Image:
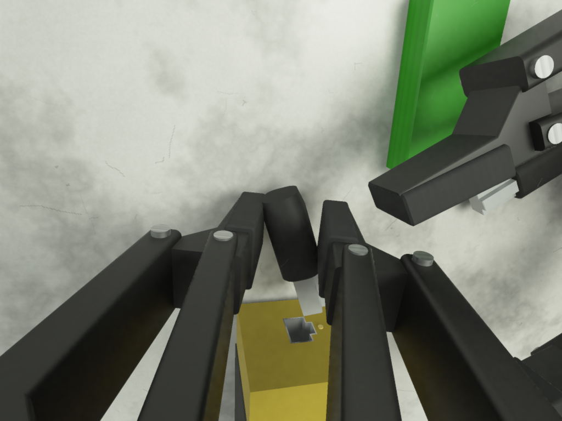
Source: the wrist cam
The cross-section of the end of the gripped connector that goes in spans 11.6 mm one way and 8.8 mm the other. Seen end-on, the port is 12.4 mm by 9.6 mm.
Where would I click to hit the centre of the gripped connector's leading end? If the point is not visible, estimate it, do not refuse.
[312, 304]
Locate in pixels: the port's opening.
[297, 329]
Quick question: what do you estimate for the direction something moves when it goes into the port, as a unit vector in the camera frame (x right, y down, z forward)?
[-0.05, 0.93, 0.37]
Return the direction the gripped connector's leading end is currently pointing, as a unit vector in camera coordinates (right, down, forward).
[0.28, 0.91, 0.32]
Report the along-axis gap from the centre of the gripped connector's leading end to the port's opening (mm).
10.1 mm
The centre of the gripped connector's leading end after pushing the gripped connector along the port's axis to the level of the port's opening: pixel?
[310, 327]
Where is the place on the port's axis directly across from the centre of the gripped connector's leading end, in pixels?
[299, 306]
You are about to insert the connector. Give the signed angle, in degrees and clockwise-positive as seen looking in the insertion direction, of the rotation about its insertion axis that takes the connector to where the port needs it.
-16°
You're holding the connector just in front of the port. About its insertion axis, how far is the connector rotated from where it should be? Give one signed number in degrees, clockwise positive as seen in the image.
+16°
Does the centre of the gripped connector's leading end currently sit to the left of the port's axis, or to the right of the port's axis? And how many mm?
Right, 4.6 mm
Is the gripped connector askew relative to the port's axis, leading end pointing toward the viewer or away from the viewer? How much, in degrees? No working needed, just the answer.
0°
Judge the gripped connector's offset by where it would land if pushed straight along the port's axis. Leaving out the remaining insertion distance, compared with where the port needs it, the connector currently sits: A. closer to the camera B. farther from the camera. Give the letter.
B
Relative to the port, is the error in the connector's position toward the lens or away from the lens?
Away from the lens
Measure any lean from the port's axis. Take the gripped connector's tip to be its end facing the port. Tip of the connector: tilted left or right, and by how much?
Right by 19°
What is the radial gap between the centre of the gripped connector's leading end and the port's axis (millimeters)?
5.0 mm
